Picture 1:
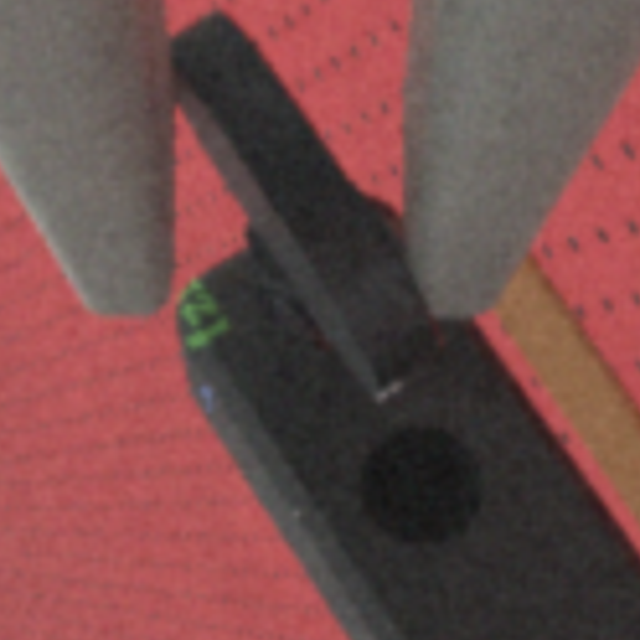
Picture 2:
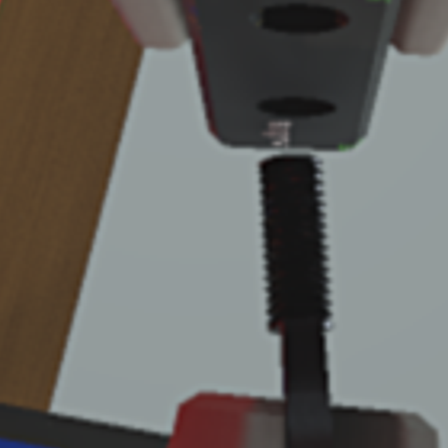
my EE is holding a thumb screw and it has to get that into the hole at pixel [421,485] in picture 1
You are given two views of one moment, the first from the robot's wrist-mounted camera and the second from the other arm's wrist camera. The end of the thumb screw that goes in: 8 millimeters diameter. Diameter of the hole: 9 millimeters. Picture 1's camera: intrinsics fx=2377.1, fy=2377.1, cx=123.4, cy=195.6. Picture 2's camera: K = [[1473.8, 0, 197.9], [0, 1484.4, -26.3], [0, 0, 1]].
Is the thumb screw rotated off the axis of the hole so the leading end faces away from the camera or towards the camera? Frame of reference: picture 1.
away
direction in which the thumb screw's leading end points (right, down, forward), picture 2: [-0.04, -0.92, 0.40]
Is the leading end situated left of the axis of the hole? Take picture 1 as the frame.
yes
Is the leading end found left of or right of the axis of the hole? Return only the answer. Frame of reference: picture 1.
left
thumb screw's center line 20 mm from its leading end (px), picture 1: (302, 234)
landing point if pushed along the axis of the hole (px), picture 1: (315, 316)
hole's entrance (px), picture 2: (296, 107)
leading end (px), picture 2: (289, 161)
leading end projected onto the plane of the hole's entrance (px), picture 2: (290, 138)
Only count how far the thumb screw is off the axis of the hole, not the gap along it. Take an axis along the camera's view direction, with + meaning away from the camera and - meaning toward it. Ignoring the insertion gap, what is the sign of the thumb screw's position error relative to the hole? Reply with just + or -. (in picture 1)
+
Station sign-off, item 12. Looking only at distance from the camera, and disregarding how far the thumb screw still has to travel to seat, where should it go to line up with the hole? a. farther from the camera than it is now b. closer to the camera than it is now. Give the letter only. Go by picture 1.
b
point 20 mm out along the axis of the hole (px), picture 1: (430, 406)
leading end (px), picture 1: (315, 303)
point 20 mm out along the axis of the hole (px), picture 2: (292, 292)
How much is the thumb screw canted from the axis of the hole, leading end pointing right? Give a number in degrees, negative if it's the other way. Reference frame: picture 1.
+1
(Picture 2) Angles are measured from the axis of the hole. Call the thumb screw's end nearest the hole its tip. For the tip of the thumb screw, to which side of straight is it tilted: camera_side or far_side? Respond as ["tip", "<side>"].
["tip", "far_side"]
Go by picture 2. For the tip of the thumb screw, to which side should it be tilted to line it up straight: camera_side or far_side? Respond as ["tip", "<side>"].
["tip", "camera_side"]
